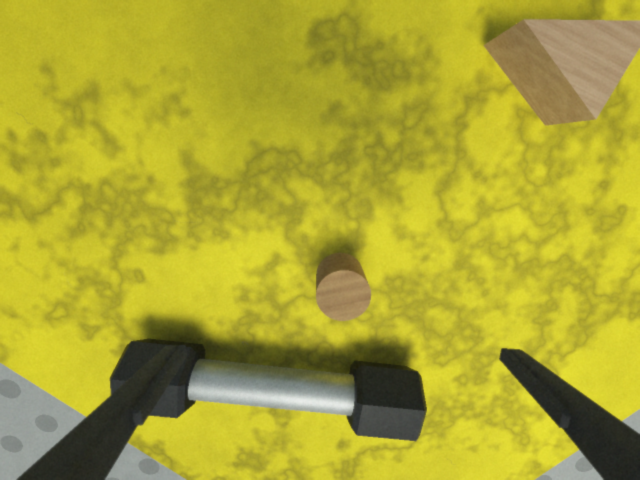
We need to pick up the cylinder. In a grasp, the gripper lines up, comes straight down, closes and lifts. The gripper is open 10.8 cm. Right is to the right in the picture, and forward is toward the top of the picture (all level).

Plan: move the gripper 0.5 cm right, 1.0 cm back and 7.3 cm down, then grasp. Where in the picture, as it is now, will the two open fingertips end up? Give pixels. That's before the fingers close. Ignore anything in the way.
[249, 286] and [434, 288]

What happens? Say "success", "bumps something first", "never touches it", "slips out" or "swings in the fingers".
success

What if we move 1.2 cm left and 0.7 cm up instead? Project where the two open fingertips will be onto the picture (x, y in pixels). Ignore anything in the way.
[142, 363] and [474, 365]

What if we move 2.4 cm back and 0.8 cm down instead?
[202, 391] and [477, 393]

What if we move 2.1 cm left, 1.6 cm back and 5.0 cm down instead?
[190, 317] and [399, 319]
